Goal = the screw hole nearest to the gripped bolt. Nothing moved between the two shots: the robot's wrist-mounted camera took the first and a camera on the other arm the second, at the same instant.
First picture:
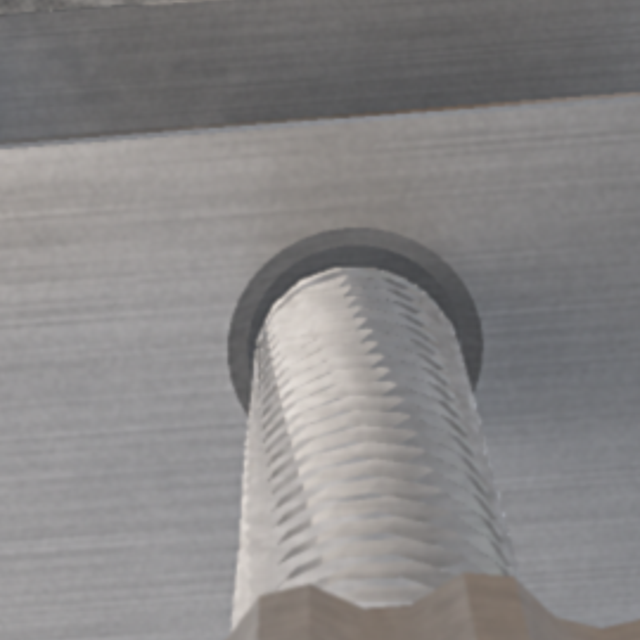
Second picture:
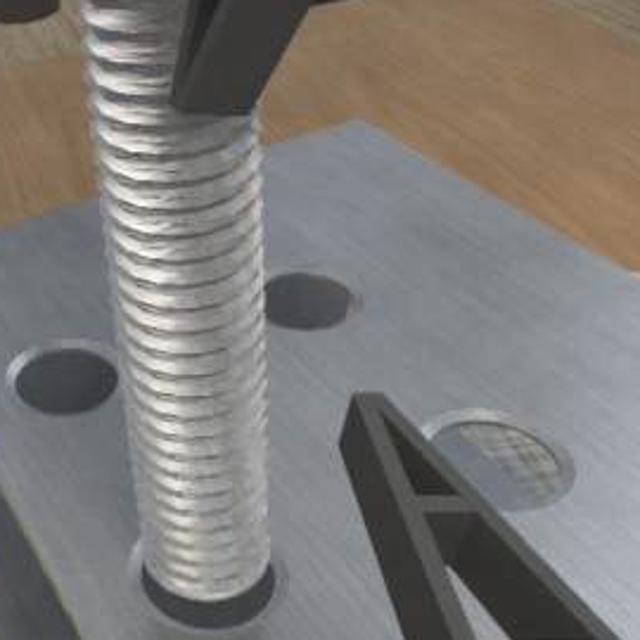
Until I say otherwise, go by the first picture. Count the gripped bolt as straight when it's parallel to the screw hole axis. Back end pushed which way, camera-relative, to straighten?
Away from the camera.

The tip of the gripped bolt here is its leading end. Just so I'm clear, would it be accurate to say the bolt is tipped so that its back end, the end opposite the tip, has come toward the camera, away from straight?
Yes
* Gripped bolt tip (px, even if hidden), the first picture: [356, 364]
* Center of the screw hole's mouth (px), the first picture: [355, 351]
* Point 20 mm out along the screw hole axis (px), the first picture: [362, 426]
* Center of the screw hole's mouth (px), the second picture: [206, 570]
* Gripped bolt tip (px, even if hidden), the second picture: [205, 552]
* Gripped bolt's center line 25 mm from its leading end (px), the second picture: [196, 434]
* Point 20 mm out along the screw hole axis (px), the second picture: [205, 478]
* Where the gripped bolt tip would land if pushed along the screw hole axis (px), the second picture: [205, 570]
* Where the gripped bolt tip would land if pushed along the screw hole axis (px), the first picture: [355, 349]

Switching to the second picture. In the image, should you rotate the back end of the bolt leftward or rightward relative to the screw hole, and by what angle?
Rightward, 2°

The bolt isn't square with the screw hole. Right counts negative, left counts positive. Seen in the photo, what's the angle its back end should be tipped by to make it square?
-2°
